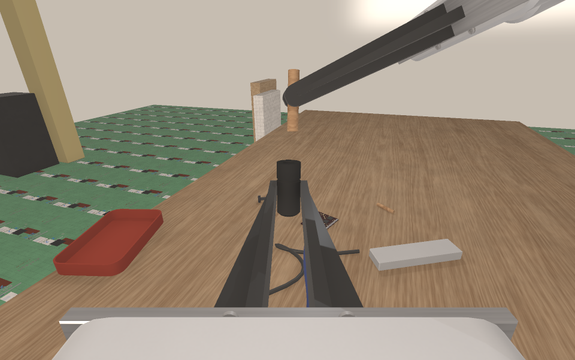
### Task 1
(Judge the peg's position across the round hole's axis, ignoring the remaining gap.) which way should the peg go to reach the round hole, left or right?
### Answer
left

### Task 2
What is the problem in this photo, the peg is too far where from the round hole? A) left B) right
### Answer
B
